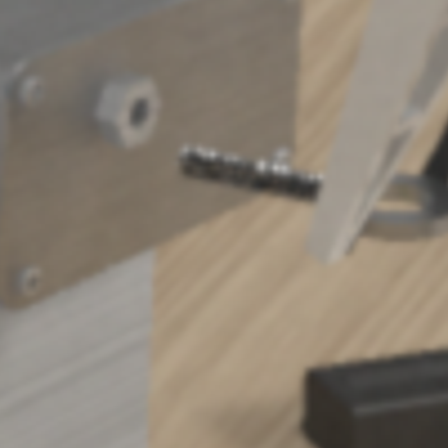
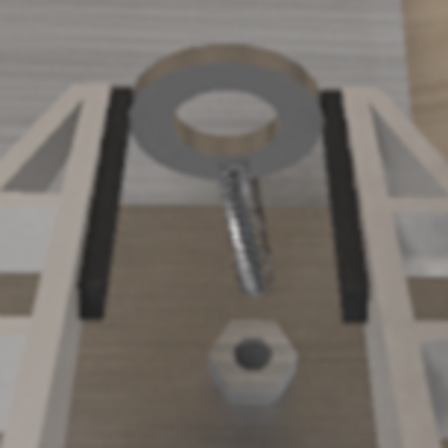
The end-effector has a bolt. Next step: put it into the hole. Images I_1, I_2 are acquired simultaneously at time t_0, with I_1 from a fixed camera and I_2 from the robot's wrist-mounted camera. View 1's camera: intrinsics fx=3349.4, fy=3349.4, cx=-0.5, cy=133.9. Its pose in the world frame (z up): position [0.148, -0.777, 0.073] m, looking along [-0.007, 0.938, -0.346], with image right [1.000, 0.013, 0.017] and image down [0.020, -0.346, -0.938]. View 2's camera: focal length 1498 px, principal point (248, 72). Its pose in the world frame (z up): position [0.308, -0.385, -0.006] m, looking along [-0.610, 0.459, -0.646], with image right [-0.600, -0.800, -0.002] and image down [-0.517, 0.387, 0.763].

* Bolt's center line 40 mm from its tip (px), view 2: (222, 92)
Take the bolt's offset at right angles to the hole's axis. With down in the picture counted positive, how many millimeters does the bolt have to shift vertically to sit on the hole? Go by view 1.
-5.2 mm
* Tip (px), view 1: (184, 160)
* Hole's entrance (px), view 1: (139, 113)
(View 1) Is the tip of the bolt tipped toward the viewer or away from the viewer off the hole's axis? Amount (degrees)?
Toward, 6°
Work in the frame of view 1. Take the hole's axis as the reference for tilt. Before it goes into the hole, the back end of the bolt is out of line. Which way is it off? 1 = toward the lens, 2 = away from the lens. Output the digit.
2
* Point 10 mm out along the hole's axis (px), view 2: (254, 315)
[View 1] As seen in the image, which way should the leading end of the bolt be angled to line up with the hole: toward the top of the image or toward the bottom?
top
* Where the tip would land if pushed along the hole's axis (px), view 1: (137, 147)
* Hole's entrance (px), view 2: (252, 353)
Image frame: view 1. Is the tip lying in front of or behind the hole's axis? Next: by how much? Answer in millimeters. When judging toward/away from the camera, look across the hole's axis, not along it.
Behind, 2.0 mm
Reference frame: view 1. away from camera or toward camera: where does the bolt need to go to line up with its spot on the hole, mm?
toward camera, 2.0 mm
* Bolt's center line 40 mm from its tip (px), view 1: (416, 211)
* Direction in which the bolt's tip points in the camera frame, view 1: [-0.85, -0.19, 0.50]
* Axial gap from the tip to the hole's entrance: 9.2 mm
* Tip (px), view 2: (256, 281)
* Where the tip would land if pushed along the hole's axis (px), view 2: (254, 317)
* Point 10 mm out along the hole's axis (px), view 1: (190, 128)
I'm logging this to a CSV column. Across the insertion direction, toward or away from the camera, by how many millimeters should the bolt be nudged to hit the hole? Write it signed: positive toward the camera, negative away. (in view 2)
5.6
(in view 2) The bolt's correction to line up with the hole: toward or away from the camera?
Toward
